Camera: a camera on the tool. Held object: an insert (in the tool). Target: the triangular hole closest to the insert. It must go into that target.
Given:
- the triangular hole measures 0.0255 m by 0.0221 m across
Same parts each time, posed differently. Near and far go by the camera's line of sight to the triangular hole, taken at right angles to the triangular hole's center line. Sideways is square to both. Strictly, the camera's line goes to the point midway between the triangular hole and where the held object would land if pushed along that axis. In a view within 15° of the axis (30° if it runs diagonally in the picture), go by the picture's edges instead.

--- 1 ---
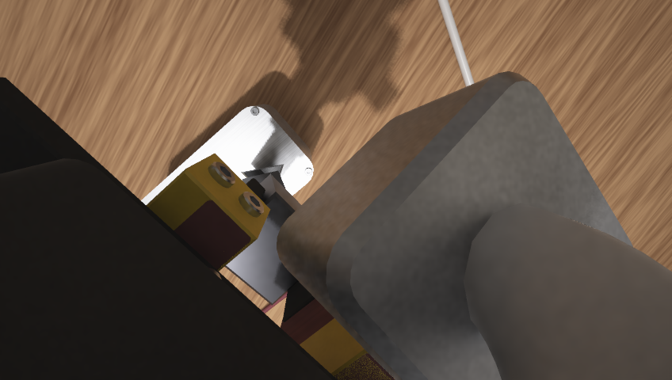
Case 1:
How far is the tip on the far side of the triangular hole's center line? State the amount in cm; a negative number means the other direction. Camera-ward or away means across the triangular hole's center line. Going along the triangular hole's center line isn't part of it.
-0.06
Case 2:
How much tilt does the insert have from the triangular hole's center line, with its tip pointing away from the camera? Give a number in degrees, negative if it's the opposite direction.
+4
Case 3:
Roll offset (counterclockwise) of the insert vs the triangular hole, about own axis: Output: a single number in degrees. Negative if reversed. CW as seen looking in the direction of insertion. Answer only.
+1
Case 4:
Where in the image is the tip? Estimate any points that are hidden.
x=262, y=184
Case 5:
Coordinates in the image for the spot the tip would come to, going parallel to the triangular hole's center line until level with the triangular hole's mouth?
x=265, y=179
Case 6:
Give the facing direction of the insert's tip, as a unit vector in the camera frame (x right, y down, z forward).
[-0.24, -0.25, 0.94]
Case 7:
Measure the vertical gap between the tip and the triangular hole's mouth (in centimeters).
1.33 cm

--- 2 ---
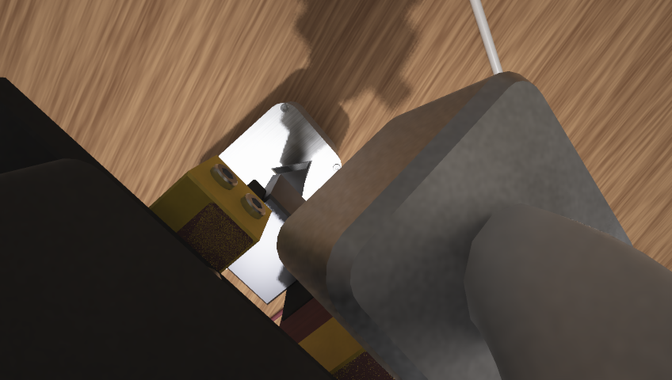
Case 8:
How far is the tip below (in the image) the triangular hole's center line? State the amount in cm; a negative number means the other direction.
0.00
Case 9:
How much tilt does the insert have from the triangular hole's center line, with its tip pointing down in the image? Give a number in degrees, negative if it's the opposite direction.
0
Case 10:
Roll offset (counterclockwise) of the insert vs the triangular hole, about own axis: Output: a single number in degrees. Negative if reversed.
0
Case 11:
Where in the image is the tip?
x=292, y=181
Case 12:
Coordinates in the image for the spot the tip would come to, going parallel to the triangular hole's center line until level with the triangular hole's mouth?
x=294, y=176
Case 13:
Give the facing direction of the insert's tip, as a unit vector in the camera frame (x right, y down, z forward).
[-0.04, -0.27, 0.96]
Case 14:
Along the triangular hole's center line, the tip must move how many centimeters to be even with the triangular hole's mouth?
Hard to tell from nearly end-on: probably 0.60 to 2.90 cm. A look from the side would help.

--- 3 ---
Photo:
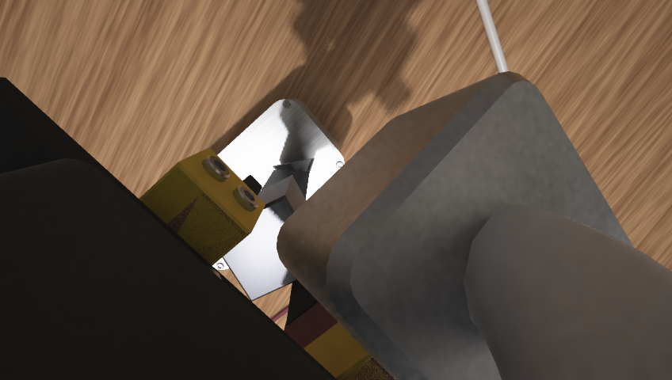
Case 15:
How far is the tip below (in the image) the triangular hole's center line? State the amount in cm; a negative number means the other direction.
+0.18
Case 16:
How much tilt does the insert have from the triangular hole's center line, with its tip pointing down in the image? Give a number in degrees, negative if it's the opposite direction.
0
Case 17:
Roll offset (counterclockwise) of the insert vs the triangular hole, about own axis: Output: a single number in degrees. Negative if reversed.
-14
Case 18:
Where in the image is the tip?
x=291, y=180
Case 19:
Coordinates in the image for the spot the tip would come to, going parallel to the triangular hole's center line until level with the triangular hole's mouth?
x=292, y=176
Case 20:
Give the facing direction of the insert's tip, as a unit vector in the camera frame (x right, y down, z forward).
[-0.04, -0.27, 0.96]
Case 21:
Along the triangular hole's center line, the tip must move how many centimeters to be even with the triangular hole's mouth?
Hard to tell from nearly end-on: probably 0.20 to 2.50 cm. A look from the side would help.

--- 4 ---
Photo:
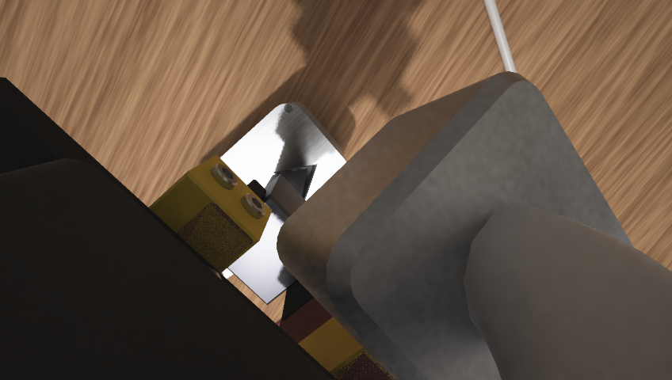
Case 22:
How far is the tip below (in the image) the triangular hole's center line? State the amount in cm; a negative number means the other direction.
+0.01
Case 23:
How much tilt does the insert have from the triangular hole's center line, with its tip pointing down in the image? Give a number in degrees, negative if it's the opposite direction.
0
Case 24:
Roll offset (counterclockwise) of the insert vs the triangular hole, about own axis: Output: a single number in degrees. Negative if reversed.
0
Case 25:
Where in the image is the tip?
x=292, y=181
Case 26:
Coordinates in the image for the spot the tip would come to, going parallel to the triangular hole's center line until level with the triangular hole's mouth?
x=292, y=180
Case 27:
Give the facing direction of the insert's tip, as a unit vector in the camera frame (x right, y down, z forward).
[-0.04, -0.27, 0.96]
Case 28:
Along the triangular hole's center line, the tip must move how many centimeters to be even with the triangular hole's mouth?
Hard to tell from nearly end-on: probably 0.00 to 1.60 cm. A look from the side would help.

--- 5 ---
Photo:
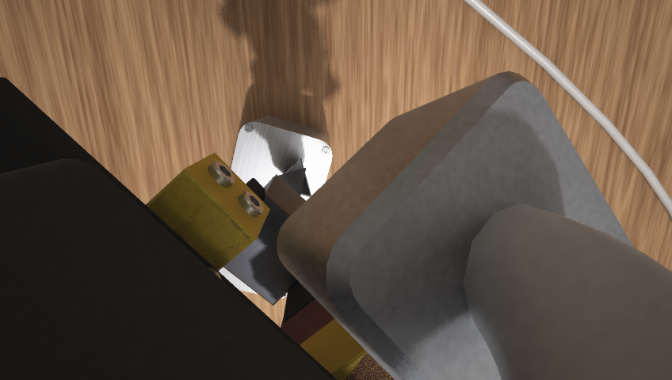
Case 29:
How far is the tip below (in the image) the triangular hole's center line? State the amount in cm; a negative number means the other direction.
-0.26
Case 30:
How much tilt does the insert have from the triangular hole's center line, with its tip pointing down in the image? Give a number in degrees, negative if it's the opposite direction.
0
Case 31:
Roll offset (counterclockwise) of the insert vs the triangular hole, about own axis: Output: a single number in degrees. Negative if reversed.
-28
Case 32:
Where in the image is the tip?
x=292, y=181
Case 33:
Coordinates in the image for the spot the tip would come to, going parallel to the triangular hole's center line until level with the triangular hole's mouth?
x=294, y=177
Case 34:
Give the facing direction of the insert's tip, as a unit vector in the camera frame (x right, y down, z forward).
[-0.04, -0.27, 0.96]
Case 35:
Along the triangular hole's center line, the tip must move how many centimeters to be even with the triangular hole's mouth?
Hard to tell from nearly end-on: probably 0.40 to 2.70 cm. A look from the side would help.

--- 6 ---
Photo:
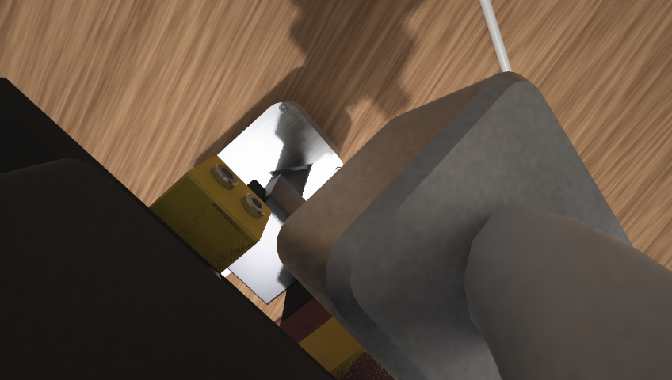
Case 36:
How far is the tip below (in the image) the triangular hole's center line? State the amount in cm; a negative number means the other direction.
+0.06
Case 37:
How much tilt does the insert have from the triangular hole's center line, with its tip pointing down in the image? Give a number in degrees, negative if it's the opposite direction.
0
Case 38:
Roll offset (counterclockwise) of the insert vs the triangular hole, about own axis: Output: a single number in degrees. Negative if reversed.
0
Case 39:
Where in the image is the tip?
x=292, y=181
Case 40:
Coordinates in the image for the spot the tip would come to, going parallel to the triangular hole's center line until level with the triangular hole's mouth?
x=292, y=181
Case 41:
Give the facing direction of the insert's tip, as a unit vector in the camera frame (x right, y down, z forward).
[-0.04, -0.27, 0.96]
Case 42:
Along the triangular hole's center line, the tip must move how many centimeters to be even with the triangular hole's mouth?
Hard to tell from nearly end-on: probably 0.00 to 1.50 cm. A look from the side would help.
